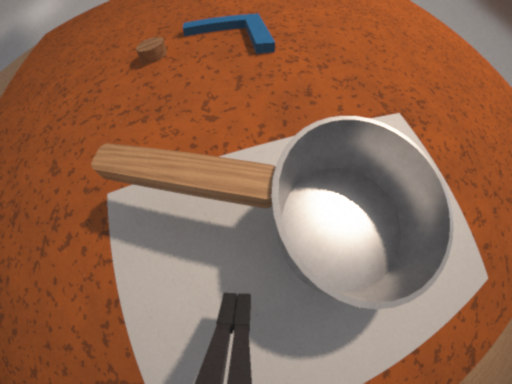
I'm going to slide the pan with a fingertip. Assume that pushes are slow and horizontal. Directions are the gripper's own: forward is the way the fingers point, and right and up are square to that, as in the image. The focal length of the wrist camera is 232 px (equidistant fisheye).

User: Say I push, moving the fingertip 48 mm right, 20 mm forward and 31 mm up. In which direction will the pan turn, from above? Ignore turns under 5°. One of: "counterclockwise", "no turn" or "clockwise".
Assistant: no turn

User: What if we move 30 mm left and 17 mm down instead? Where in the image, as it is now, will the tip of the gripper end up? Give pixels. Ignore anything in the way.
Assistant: (189, 317)
